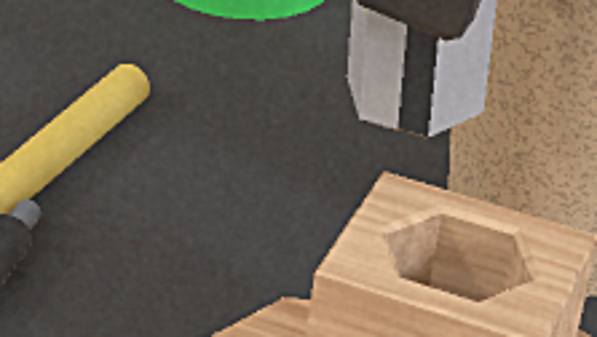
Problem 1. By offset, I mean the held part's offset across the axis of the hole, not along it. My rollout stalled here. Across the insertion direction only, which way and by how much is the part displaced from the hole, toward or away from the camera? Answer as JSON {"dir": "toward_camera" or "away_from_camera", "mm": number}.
{"dir": "away_from_camera", "mm": 18.9}
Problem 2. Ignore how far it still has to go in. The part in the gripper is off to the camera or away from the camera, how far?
Away from the camera, 18.9 mm.
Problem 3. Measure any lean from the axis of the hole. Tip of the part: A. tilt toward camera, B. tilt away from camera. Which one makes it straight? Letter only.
A
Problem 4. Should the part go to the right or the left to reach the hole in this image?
The right
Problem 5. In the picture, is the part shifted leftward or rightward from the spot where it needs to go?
It's shifted leftward.
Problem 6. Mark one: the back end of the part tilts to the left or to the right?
left
